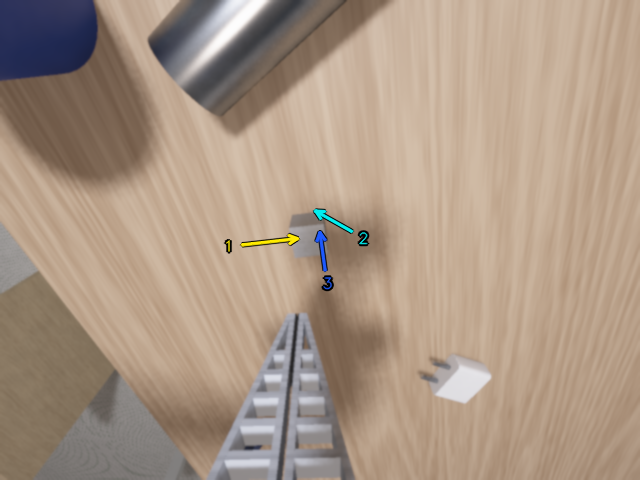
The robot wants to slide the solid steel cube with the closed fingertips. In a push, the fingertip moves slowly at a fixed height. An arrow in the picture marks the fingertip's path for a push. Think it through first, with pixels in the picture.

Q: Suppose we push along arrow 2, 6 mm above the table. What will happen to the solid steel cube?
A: Center of mass: (309, 234)
Path: (351, 231) to (315, 211)
Looking along the push, its line passes 14 mm right of the center of mass.
Pushing on the right turns it counterclockwise.
Answer: It slides, and turns counterclockwise by about 40° (seen from above).
